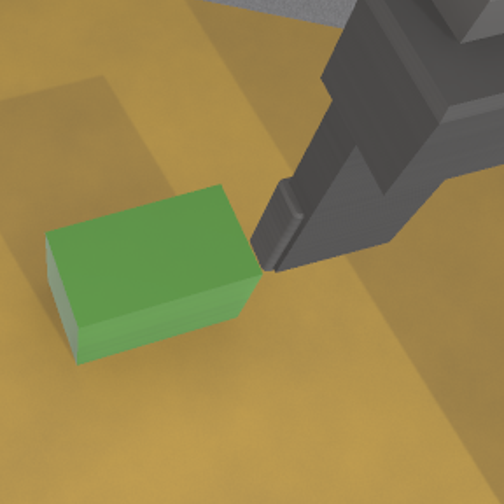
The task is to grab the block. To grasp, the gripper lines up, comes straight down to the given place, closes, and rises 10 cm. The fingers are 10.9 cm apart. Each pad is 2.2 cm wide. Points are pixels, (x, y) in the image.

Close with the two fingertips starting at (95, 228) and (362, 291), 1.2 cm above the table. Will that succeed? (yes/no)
no
